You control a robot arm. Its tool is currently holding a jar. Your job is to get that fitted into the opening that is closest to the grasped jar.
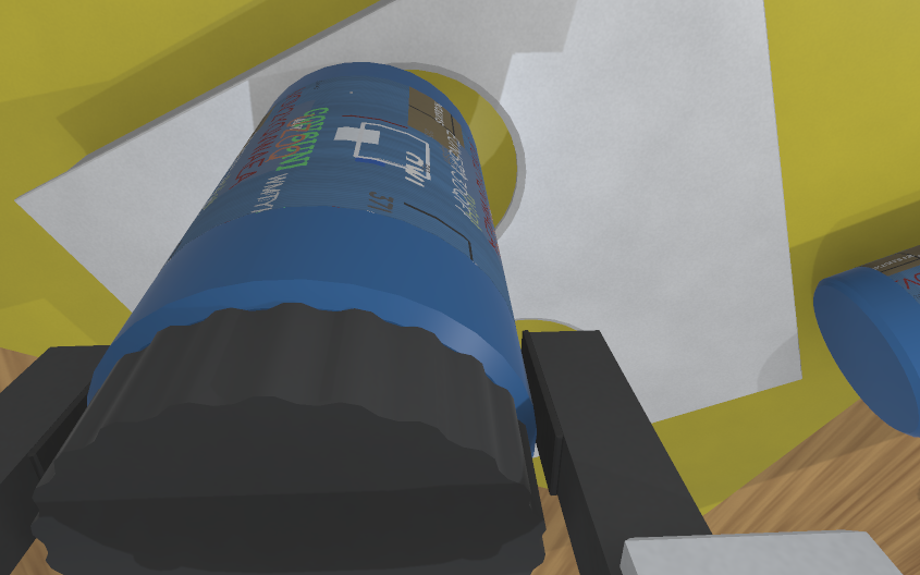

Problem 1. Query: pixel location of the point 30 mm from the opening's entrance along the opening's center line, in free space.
(406, 244)
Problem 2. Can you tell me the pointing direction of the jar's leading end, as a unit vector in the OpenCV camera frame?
[-0.03, -0.57, 0.82]
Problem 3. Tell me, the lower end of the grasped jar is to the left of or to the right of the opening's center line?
left
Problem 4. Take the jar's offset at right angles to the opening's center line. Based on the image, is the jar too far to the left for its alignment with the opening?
Yes
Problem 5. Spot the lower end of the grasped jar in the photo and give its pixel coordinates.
(369, 171)
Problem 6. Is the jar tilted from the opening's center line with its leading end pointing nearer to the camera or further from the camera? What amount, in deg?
0°
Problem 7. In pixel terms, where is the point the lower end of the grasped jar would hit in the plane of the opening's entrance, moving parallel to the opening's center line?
(369, 171)
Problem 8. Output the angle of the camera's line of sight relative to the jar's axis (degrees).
26
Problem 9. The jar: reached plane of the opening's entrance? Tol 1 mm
yes
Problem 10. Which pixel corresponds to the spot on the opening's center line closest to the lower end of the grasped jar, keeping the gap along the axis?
(408, 182)
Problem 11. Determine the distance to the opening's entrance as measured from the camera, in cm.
14.4 cm
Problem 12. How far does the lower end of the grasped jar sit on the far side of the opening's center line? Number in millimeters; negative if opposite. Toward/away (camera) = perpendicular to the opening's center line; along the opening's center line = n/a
-2
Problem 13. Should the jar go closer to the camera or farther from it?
Farther
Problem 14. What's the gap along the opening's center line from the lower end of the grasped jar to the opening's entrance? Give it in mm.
0 mm
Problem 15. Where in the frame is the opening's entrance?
(408, 182)
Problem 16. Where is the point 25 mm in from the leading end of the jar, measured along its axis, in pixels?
(360, 221)
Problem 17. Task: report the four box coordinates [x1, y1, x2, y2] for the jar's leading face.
[265, 68, 470, 254]
